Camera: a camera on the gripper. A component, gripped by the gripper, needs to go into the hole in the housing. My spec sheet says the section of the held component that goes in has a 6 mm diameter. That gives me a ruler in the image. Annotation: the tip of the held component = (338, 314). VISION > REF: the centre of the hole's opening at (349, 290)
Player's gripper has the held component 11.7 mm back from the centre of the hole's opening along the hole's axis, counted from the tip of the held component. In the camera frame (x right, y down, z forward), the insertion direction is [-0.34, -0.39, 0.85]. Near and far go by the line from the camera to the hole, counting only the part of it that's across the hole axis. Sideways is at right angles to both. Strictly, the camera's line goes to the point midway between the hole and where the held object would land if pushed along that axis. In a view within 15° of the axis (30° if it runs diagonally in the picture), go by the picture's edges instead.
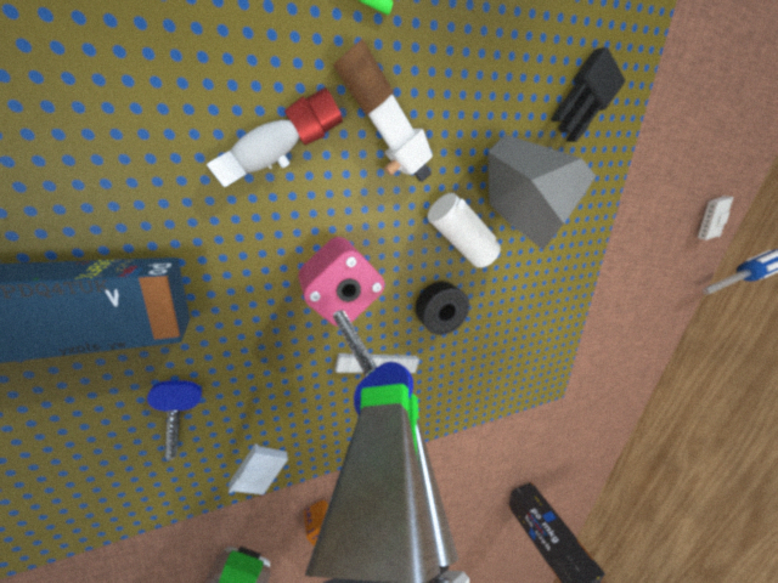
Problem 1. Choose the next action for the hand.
Swing the component's rear end 2.3° left and 20.2° closer to the camera, pivoting on its leading end. Move the component 9 mm right and 2 mm closer to the camera. Then slide it straight in.
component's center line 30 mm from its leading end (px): (367, 365)
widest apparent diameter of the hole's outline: 15 px
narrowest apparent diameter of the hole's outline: 13 px
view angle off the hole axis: 27.2°
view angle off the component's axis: 50.1°
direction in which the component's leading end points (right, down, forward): [-0.47, -0.62, 0.62]
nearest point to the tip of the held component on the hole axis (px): (355, 301)
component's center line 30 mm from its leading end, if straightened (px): (355, 350)
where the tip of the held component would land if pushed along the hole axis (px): (333, 303)
